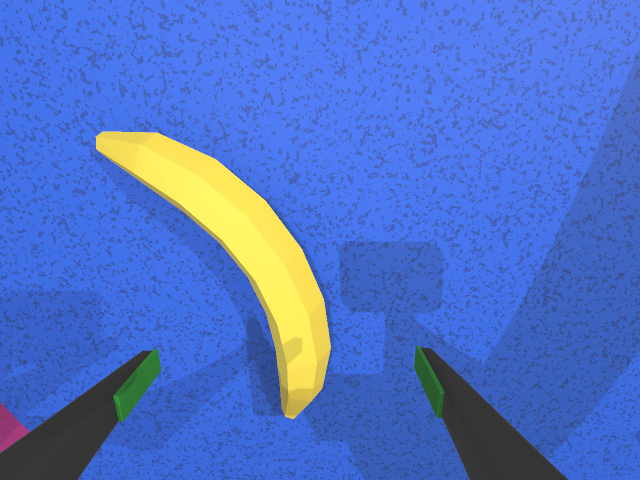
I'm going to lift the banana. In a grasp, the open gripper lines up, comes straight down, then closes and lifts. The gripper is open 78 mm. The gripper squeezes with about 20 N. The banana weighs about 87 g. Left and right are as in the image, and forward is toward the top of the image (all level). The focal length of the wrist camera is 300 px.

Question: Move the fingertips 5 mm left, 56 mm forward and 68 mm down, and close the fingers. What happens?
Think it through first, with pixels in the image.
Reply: Open fingertips: (206, 165) and (370, 164)
Their height above the table: 6 mm
Way in: a finger hits the banana at (189, 175).
Answer: A finger hits the banana on the way in.
